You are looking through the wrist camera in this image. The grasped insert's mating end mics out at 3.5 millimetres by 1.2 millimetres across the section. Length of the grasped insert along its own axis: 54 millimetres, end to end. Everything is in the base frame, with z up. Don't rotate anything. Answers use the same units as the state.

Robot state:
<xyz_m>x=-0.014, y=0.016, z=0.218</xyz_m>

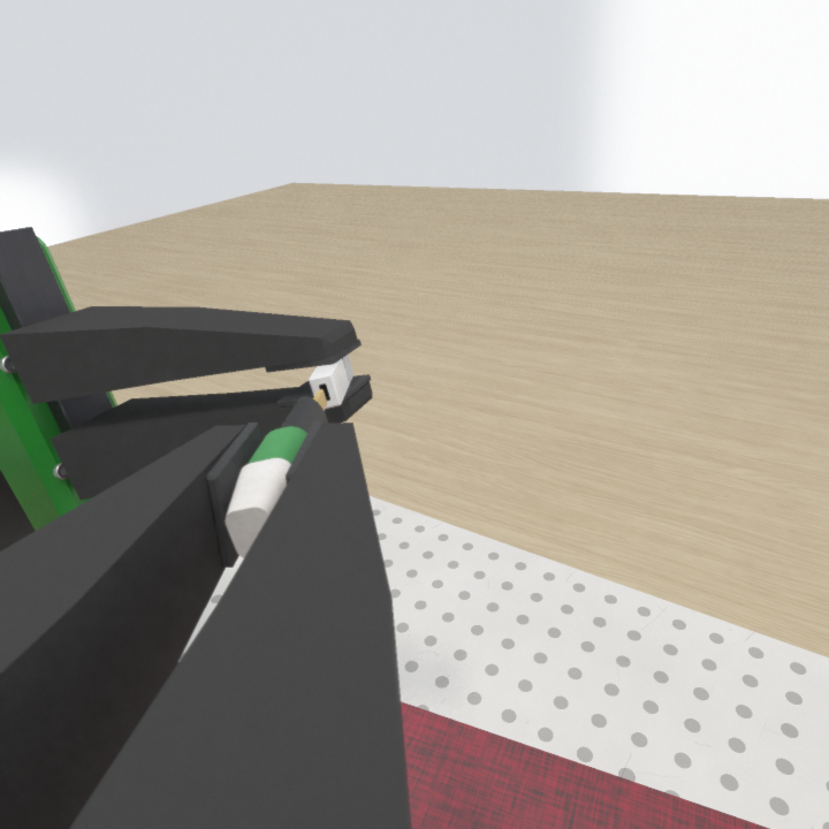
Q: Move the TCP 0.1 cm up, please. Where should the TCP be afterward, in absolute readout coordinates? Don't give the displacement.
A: x=-0.014, y=0.016, z=0.219
